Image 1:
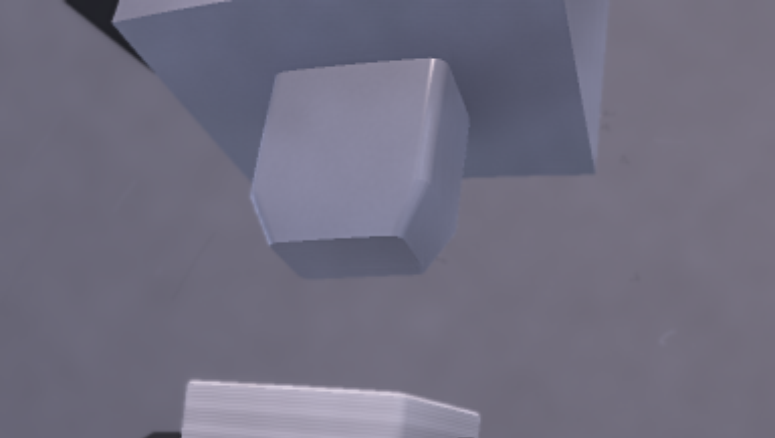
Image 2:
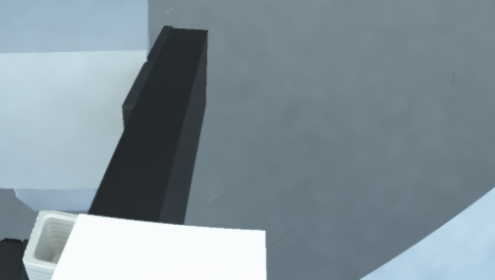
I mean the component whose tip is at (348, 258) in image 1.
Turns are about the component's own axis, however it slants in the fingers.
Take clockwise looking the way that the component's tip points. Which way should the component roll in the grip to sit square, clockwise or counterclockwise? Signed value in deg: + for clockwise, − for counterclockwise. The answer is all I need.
12.0

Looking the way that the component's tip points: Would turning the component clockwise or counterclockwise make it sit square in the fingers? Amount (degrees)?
12.0° clockwise

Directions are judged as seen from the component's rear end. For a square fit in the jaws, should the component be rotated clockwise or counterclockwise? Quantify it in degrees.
12.0° clockwise

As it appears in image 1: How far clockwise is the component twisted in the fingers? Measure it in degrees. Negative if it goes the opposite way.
12.0
